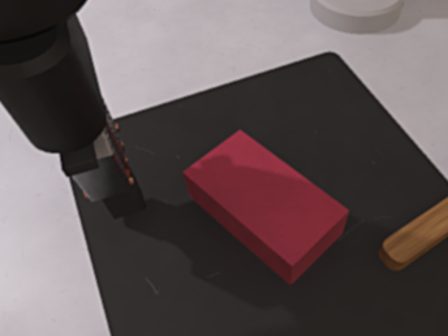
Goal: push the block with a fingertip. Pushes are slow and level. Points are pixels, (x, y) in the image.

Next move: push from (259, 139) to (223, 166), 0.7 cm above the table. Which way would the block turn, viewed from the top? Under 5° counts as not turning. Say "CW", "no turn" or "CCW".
CCW
